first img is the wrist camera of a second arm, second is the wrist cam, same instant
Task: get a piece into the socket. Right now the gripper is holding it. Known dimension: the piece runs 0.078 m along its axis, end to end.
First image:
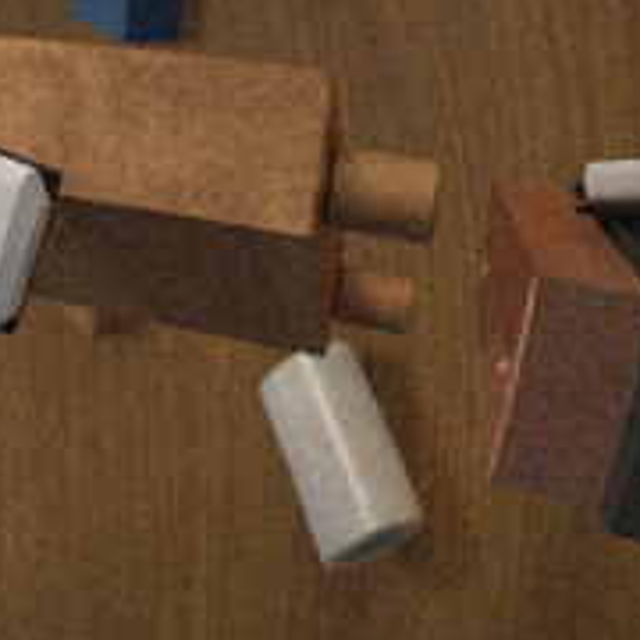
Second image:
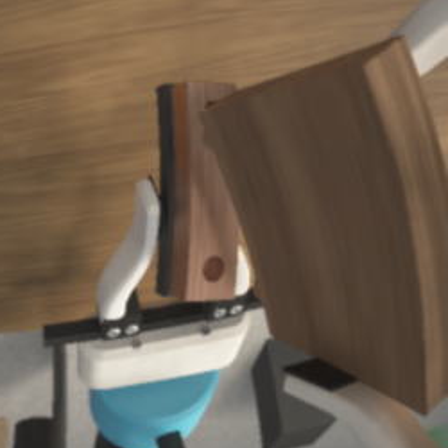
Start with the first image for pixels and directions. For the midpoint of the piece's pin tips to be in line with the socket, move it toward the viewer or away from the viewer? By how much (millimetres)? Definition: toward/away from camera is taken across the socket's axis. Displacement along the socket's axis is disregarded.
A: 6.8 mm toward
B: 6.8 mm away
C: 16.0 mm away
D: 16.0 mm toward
B

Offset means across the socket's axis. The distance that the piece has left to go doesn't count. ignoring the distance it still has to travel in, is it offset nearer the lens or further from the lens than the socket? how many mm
nearer the lens, 6.8 mm

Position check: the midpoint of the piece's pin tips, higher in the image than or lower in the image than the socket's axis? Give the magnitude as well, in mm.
higher, 1.7 mm

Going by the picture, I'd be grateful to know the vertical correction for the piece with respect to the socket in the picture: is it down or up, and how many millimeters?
Down, 1.7 mm

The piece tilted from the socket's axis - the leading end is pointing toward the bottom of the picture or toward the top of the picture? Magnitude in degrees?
0°

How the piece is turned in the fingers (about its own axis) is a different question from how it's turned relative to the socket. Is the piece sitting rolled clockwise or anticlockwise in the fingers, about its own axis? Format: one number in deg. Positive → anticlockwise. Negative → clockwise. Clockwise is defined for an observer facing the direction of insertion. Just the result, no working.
25

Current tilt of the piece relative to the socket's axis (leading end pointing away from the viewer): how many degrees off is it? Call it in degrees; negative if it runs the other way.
0

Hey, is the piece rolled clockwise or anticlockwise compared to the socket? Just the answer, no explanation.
anticlockwise
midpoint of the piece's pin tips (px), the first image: (423, 265)
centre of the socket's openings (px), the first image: (495, 295)
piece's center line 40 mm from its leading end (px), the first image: (114, 210)
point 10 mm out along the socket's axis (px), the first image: (420, 280)
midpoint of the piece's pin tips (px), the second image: (240, 213)
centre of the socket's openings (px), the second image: (216, 191)
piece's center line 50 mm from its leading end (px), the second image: (346, 225)
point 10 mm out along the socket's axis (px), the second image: (232, 191)
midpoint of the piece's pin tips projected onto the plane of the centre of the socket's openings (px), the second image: (224, 211)
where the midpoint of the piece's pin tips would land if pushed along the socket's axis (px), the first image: (503, 281)

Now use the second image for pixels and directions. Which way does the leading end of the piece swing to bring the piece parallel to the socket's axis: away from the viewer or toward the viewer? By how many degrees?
0°

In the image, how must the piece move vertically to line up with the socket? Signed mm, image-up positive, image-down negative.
+6.1 mm

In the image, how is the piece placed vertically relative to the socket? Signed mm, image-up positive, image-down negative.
-6.1 mm
